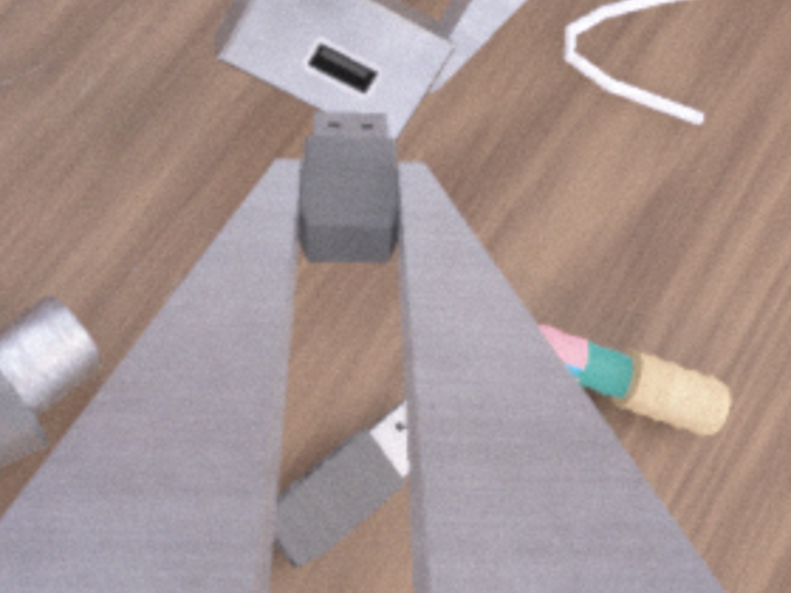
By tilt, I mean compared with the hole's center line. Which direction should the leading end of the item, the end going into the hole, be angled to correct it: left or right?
left
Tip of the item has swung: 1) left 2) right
2
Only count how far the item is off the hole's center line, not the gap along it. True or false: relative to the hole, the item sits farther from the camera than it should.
True
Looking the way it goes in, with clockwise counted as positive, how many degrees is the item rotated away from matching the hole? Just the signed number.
-29.7
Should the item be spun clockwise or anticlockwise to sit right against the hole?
clockwise
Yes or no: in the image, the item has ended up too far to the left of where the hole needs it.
Yes
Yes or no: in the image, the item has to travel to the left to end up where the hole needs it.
No
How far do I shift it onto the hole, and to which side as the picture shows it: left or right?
2.1 mm to the right
